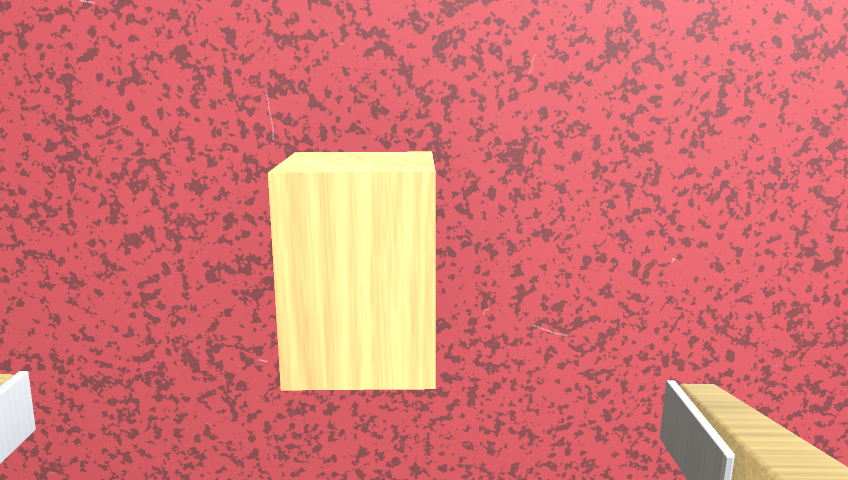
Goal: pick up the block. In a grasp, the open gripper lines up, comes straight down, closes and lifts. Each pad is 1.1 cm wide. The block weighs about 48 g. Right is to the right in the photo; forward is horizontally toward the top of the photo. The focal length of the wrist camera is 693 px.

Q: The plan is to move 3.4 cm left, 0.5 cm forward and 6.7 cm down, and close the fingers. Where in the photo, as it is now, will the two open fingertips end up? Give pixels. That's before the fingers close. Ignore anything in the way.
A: (36, 259) and (445, 266)

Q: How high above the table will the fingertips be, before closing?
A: 2.5 cm

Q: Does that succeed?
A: Yes

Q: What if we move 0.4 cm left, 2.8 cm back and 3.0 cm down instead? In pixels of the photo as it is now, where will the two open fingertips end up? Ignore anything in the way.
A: (105, 453) and (583, 459)

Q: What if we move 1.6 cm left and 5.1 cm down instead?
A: (79, 299) and (522, 306)

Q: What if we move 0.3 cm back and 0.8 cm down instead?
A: (59, 394) and (645, 403)

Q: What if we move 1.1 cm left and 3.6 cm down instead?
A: (70, 322) and (555, 329)
